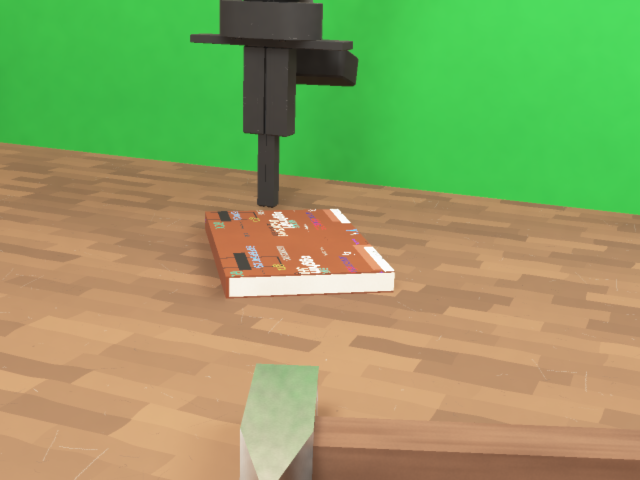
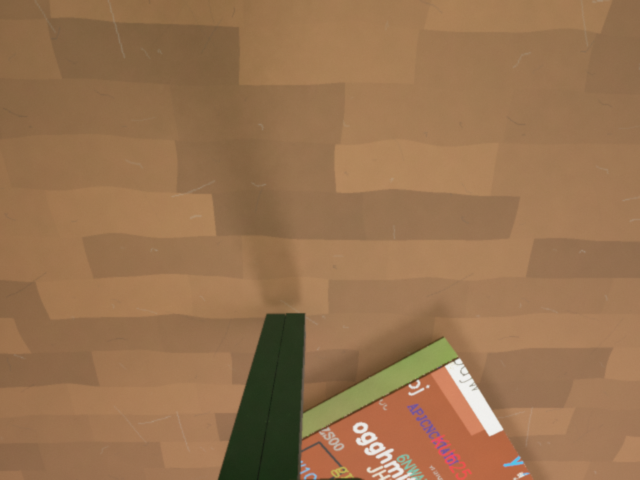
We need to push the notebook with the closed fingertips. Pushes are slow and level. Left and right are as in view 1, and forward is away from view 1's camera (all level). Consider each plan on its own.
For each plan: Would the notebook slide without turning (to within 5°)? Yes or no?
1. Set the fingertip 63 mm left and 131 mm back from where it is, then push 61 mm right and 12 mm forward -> Yes
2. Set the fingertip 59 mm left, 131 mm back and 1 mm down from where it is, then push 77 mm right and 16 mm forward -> Yes
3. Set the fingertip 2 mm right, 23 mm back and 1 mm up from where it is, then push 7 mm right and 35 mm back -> Yes
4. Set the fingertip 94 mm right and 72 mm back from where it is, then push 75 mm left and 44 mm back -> Yes
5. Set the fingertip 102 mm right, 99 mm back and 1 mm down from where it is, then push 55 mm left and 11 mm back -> Yes
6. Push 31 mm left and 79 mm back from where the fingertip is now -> No
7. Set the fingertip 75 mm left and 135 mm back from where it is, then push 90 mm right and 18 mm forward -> Yes
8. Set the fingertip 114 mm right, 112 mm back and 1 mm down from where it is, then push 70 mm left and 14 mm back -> No
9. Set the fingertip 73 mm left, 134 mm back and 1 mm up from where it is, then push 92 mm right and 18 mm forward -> Yes
